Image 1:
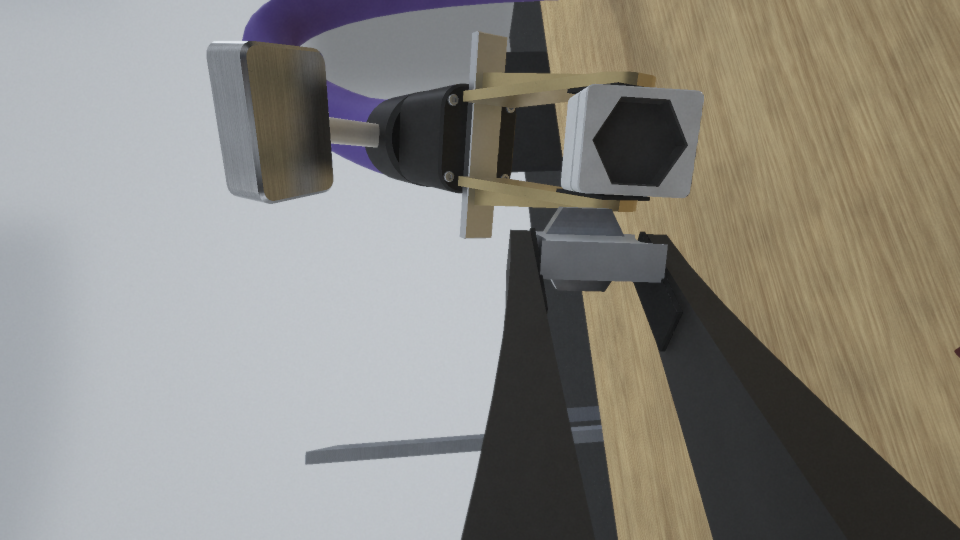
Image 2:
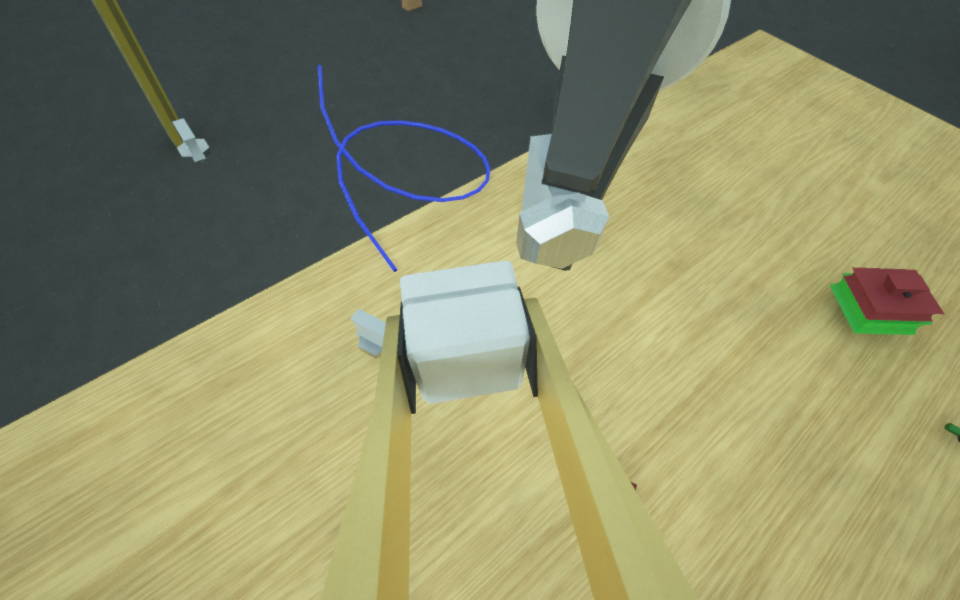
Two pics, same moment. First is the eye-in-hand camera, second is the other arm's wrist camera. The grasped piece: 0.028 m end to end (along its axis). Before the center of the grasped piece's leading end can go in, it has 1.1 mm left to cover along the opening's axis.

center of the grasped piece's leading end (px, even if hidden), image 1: (576, 245)
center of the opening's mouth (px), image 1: (640, 142)
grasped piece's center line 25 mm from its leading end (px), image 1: (600, 259)
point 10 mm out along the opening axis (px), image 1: (655, 140)
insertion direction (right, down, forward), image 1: [-0.04, -0.21, 0.98]
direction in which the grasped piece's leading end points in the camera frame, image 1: [-0.02, -0.18, 0.98]
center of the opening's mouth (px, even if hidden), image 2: (459, 300)
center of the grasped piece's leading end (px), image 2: (567, 249)
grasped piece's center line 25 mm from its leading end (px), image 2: (542, 180)
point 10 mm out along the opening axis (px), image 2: (454, 271)
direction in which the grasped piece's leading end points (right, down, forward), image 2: [0.19, 0.85, -0.49]
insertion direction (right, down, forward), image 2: [0.17, 0.84, -0.51]
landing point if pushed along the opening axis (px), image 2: (568, 252)
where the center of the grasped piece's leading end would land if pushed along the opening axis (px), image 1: (575, 245)
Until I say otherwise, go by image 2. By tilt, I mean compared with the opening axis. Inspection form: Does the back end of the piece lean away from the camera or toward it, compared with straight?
The back end leans 2° toward the camera.
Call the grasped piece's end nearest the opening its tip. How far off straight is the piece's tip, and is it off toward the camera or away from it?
2°, away from the camera
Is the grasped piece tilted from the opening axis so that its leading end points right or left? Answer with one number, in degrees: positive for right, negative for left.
1
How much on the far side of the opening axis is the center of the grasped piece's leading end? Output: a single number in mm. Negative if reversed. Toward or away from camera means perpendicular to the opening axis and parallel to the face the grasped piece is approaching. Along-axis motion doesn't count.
-10.2
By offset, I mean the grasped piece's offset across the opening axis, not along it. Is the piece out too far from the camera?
No
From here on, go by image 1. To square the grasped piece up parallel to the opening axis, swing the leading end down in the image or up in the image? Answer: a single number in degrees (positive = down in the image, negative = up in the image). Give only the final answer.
-1
